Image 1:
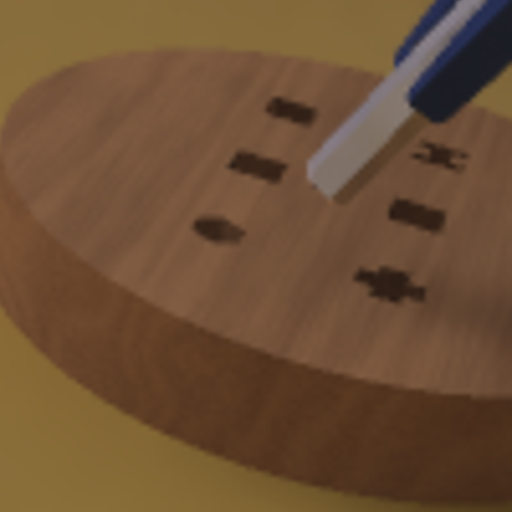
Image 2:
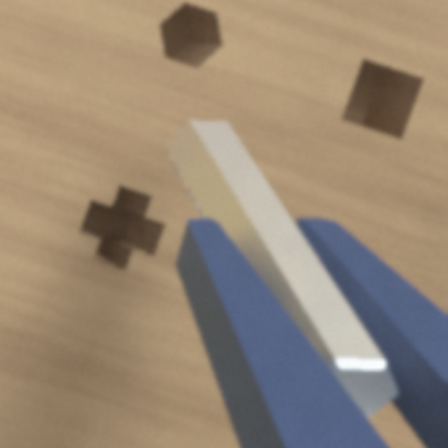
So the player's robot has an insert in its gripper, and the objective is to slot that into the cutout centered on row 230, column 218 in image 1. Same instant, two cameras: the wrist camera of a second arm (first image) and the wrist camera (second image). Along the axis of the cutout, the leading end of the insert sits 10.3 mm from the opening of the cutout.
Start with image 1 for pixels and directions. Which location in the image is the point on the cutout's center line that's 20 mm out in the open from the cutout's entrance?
(257, 89)
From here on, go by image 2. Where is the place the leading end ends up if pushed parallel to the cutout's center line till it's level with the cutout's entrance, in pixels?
(156, 131)
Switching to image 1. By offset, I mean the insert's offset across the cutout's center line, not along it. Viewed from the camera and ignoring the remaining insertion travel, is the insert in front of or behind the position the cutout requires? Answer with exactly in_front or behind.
in_front
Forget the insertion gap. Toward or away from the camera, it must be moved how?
Away from the camera
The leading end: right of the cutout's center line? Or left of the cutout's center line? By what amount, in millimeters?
12 mm right
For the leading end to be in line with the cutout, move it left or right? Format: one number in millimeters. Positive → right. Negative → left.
-12
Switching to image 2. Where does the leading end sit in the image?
(200, 144)
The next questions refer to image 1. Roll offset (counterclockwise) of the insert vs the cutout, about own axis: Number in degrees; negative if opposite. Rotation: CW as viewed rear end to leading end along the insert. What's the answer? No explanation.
+18
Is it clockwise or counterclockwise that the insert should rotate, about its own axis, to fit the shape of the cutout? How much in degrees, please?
18° clockwise
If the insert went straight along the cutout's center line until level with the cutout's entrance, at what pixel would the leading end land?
(302, 257)
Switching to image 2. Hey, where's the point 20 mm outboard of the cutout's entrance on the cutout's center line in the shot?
(289, 48)
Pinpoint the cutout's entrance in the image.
(191, 35)
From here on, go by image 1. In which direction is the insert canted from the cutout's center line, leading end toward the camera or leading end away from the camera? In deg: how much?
0°
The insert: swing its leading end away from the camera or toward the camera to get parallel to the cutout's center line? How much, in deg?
0°
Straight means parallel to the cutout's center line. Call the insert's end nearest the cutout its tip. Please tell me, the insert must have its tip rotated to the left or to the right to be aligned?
To the right.
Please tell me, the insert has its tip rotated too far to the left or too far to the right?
Too far to the left.
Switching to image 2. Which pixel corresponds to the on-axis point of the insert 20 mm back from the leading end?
(272, 264)
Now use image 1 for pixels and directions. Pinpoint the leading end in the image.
(324, 186)
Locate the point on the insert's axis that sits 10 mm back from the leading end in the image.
(379, 129)
